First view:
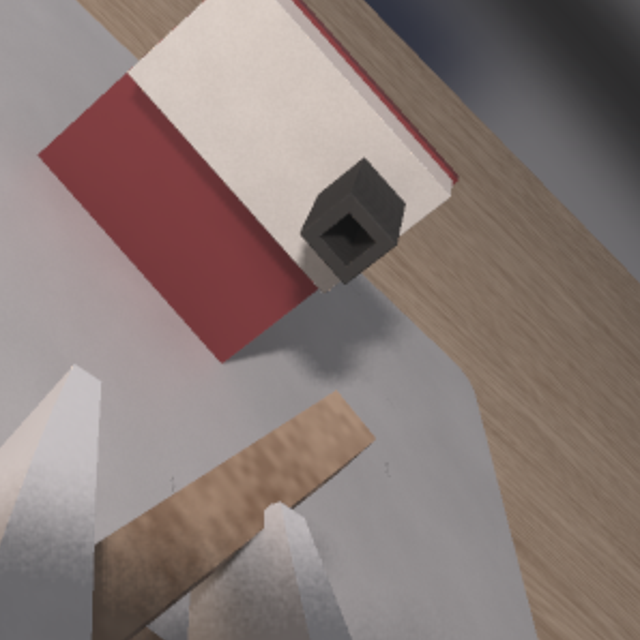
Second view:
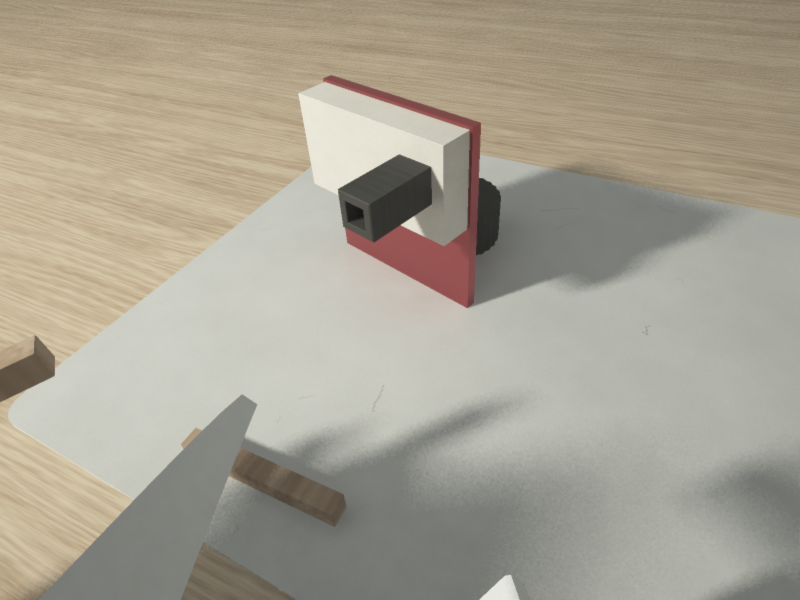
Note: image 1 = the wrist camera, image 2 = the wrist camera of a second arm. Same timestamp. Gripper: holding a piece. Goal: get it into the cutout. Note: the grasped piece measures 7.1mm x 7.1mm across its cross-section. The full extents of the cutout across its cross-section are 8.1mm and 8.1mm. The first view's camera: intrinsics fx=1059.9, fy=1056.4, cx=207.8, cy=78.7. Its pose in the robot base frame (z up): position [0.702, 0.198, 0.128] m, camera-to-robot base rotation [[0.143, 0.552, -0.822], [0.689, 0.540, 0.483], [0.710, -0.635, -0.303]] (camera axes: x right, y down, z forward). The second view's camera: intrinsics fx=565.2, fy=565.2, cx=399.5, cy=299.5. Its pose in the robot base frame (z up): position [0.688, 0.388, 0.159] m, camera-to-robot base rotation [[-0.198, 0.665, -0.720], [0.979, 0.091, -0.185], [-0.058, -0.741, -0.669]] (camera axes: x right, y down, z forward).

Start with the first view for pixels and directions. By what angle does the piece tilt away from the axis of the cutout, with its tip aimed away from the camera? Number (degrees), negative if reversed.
4
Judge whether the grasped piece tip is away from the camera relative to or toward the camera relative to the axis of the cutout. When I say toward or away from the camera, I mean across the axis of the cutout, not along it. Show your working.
The first view: tip at x=338, y=431, cutout at x=347, y=240
The second view: tip at x=46, y=354, cutout at x=355, y=216
Let g be the gap along the axis, d the offset away from the first view's camera, and s the offset to the right in the first view
s ≈ 6.6 mm
In the first view it looks 21.7 mm out along the axis: 0.35 g + 0.94 d - 0.04 s = 21.7
In the second view it looks 72.0 mm out along the axis: 0.85 g + 0.06 d - 0.53 s = 72.0
Solving: g = 89.5 mm, d = -10.0 mm
Answer: toward
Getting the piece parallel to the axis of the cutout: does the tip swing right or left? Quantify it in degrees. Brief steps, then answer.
Tip at x=338, y=431
30 mm back along its center line: x=204, y=527
If it were straight, that would be at x=298, y=595
The difference has a component of 110.1 px left
At about 10.86 px/mm, that's 110.1 / 10.86 = 10.1 mm
Its tail end leans asin(10.1 / 30) = 20° that way, so its tip points right
Answer: left, 20°
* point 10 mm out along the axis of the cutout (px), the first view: x=341, y=257
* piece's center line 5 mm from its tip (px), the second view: x=22, y=366
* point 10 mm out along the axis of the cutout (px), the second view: x=331, y=231
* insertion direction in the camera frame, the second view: [0.68, -0.52, 0.52]
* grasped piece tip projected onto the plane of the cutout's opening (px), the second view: x=350, y=182
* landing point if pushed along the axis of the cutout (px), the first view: x=392, y=204
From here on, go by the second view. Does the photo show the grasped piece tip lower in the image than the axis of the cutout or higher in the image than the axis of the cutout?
higher
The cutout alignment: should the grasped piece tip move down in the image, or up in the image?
down
